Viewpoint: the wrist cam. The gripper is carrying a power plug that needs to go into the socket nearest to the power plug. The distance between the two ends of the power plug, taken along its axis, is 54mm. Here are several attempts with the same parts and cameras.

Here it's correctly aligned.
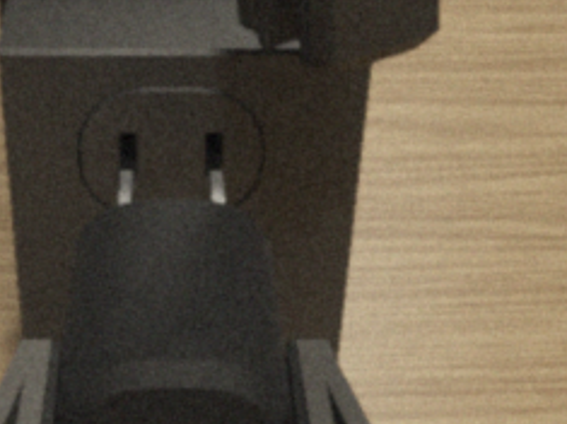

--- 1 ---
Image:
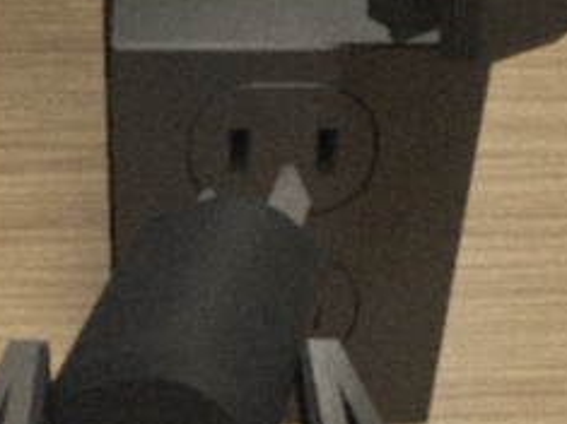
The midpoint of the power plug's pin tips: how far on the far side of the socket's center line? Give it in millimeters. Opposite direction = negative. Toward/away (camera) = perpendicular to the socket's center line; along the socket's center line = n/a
2
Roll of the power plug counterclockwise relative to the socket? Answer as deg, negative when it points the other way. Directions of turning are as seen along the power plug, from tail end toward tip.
27
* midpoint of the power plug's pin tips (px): (256,195)

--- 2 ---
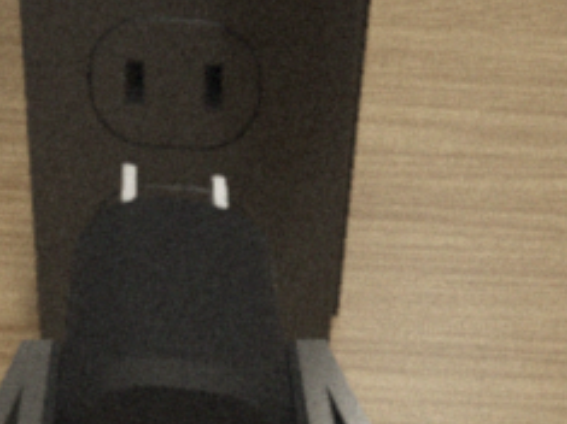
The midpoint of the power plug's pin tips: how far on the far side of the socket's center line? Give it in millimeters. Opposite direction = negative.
3
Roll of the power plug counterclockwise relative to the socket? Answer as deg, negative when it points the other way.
-9
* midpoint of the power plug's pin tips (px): (171,189)

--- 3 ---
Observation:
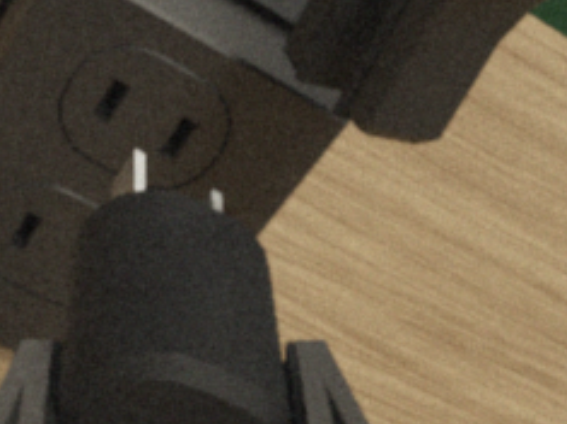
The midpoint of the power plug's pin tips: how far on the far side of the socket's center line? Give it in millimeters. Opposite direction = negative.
-3
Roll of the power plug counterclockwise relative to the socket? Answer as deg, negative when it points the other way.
0
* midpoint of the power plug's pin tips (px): (166,187)

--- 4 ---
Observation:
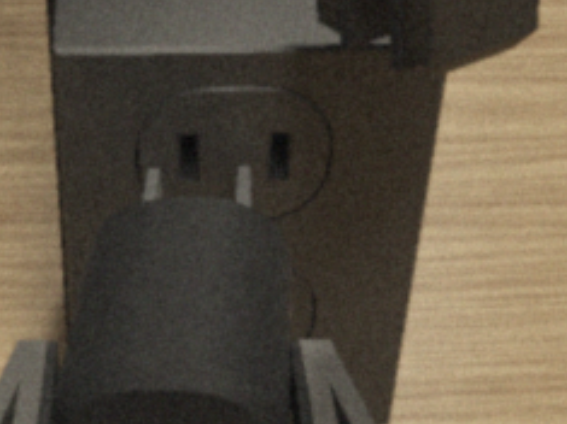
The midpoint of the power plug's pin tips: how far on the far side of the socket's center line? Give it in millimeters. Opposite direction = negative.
3
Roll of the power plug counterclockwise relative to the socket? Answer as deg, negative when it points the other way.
5
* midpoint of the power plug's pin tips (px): (200,185)

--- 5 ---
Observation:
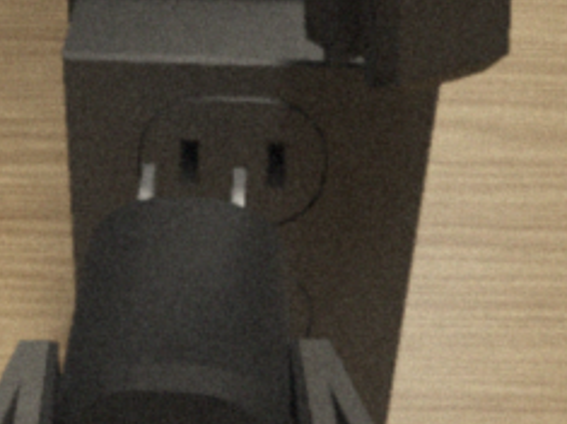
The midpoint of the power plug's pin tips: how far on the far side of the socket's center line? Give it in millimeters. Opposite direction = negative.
-1
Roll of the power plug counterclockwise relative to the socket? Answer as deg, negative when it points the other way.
0
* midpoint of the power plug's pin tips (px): (194,184)

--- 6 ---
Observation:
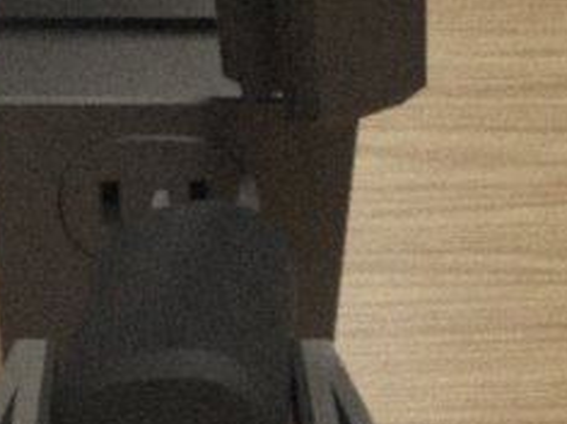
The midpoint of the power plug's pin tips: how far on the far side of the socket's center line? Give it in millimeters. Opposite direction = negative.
-1
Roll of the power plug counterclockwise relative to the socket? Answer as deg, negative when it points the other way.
15
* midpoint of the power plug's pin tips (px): (208,200)

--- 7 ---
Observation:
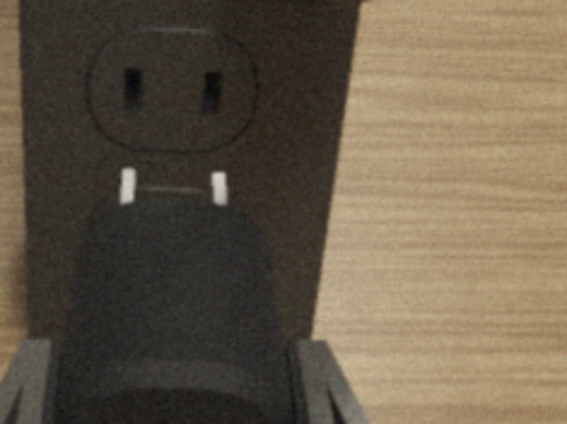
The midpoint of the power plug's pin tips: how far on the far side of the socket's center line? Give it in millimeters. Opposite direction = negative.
0
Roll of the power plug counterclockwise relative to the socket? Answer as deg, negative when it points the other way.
0
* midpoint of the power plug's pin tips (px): (172,189)
